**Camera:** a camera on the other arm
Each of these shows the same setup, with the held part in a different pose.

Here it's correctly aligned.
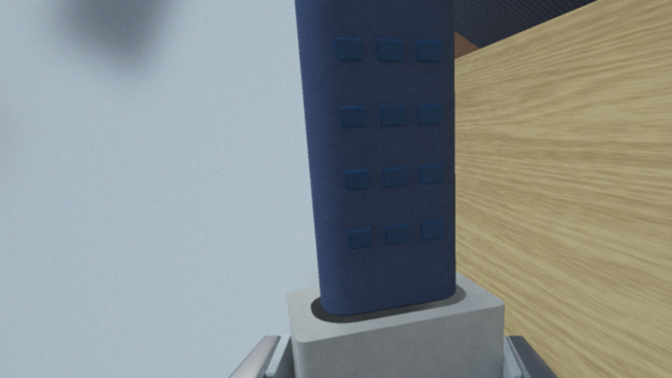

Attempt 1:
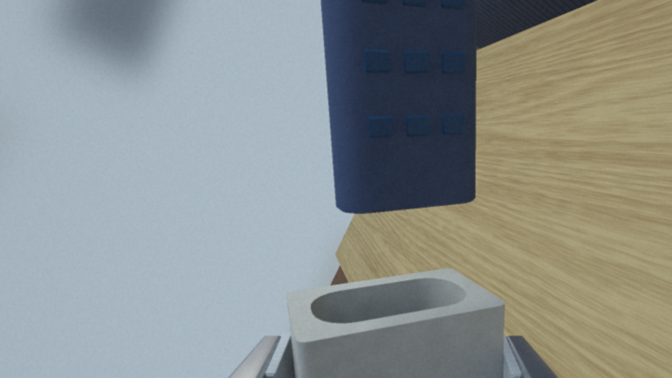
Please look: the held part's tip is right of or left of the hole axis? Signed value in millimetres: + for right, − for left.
4.9
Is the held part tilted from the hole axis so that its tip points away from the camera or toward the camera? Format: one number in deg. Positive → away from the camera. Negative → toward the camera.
0
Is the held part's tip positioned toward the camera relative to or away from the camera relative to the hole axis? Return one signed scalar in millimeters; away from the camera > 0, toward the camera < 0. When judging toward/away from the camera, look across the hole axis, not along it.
1.4
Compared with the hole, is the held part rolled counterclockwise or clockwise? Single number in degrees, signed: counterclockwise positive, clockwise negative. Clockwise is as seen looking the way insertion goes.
1
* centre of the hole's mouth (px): [389, 297]

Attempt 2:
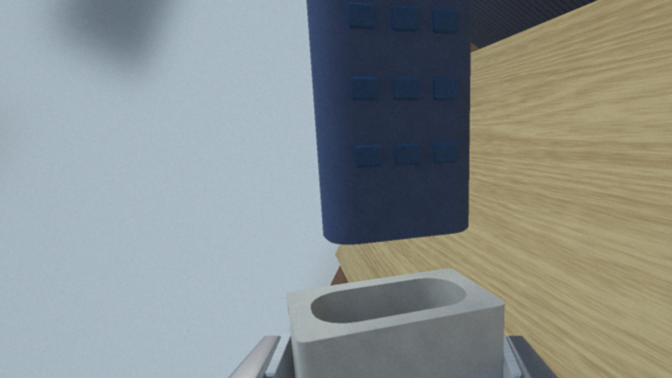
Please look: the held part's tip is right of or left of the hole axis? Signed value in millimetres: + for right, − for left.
2.3
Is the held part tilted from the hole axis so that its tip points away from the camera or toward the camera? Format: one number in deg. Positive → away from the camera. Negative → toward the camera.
0
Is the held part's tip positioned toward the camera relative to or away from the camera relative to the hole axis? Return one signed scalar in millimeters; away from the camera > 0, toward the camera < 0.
-3.5
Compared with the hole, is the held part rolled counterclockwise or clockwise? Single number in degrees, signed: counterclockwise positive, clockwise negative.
1
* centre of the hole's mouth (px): [389, 297]

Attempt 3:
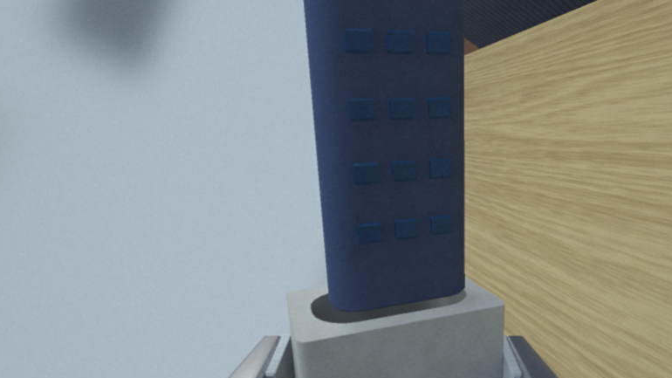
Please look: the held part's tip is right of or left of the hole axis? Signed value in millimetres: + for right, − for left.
2.0
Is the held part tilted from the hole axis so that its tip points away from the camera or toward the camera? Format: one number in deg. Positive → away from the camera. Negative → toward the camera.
0
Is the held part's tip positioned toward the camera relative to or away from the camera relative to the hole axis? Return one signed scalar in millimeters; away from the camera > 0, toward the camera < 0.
-0.8
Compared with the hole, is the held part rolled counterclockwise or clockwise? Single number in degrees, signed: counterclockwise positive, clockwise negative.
0
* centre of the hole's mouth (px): [389, 297]

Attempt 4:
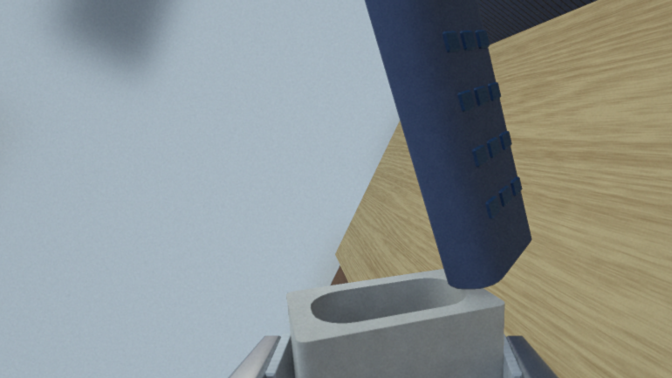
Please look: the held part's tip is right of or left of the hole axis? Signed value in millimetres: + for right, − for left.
25.5
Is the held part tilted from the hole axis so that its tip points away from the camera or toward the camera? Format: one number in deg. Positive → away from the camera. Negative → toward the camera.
4
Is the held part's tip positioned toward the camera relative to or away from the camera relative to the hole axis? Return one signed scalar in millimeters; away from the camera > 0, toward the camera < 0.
15.0
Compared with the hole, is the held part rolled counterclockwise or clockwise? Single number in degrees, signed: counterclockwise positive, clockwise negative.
36
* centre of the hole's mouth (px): [389, 297]

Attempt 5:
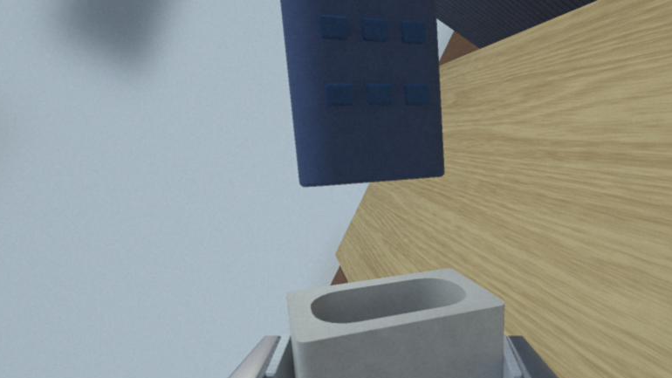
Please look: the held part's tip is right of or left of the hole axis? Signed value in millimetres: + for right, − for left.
-2.3
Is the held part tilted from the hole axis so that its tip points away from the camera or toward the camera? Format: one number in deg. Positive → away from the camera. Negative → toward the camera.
-5
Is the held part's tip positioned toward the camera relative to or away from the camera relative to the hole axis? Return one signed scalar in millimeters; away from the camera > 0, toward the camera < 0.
-0.6
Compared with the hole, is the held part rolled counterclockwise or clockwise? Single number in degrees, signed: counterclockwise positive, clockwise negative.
3
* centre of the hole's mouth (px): [389, 297]

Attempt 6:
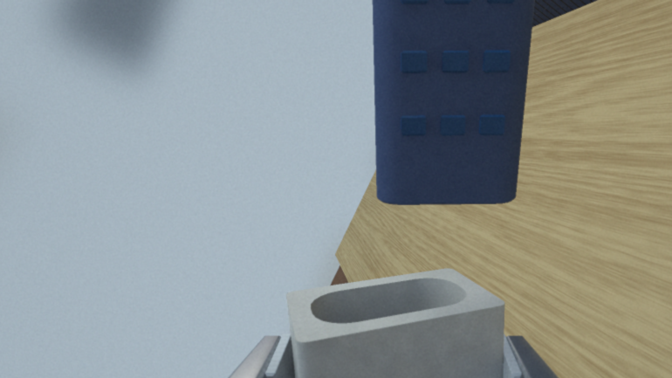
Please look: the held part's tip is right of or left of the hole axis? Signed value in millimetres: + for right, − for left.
13.7
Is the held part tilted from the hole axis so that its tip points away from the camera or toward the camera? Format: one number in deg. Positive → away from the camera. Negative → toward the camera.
6
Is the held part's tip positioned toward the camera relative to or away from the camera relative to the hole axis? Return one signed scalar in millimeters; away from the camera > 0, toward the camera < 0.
5.5
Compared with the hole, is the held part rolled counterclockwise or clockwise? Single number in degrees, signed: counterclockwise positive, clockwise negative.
-18
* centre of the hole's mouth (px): [389, 297]

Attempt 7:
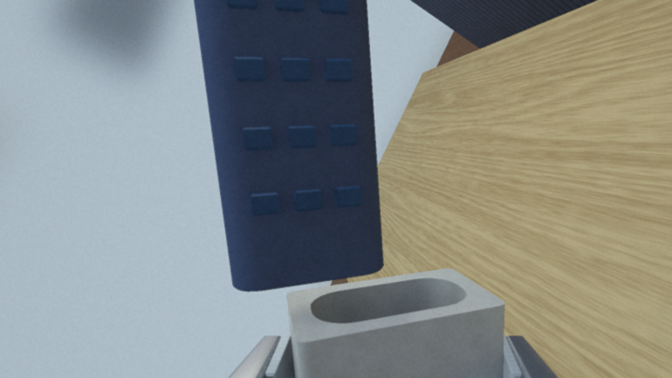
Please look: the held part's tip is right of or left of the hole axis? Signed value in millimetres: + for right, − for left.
-17.4
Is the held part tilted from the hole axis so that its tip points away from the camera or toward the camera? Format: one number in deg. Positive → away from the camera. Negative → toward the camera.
-3
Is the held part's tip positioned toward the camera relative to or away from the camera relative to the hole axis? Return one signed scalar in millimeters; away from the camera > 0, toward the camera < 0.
-3.8
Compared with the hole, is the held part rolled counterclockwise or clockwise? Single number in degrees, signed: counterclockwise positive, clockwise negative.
1
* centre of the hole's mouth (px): [389, 297]
